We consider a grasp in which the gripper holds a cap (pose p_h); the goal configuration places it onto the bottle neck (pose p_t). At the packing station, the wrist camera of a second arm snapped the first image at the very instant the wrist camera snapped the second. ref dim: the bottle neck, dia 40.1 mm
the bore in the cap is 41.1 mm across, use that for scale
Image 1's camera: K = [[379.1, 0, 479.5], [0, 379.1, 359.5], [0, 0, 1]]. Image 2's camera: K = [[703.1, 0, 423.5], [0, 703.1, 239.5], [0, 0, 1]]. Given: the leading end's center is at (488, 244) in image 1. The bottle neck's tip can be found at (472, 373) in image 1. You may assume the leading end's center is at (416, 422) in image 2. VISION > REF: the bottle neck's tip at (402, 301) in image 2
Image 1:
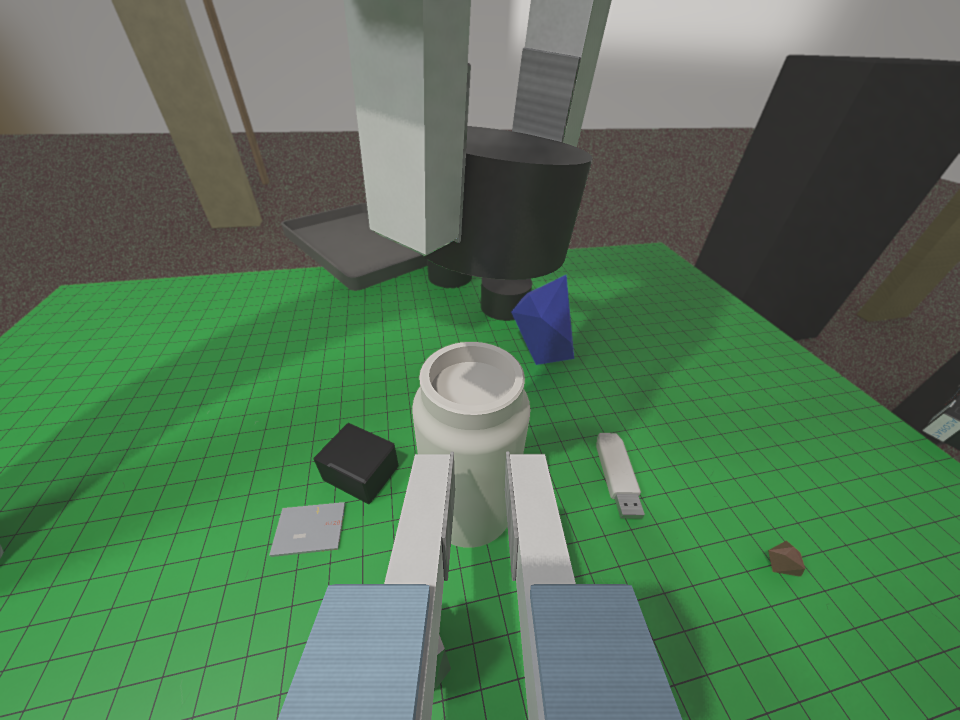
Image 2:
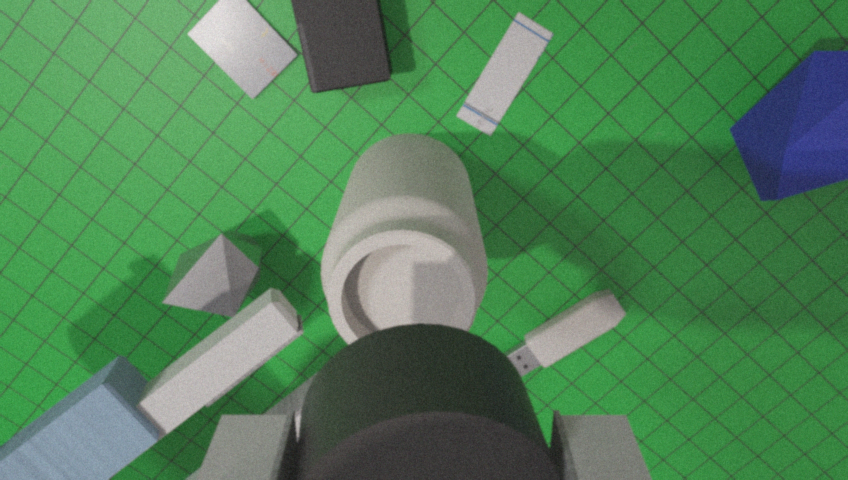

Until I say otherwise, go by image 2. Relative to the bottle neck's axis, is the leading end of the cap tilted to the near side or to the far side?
Near side
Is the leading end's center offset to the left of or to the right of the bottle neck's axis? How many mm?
4.1 mm right
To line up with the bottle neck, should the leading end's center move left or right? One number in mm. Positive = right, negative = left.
-4.1
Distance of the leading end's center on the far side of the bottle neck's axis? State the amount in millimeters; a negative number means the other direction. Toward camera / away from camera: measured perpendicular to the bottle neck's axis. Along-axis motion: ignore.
1.8
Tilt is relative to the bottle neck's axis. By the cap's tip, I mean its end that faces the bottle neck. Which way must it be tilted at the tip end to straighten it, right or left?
right
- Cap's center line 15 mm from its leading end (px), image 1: (496, 191)
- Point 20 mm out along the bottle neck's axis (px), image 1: (473, 331)
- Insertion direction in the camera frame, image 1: [-0.03, 0.75, 0.66]
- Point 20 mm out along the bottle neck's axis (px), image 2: (400, 338)
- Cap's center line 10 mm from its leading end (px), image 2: (420, 455)
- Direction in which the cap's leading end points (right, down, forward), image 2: [-0.09, -0.40, 0.91]
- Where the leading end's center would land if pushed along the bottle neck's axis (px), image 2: (418, 308)
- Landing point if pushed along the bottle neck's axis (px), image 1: (482, 369)
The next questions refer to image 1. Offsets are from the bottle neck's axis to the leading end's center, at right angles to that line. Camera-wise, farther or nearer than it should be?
Farther
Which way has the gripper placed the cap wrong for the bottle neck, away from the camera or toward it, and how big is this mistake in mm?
Away from the camera, 2.2 mm.
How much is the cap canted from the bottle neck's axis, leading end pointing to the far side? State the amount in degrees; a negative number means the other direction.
-3
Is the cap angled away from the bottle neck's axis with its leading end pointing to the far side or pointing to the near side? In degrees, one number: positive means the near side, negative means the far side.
3
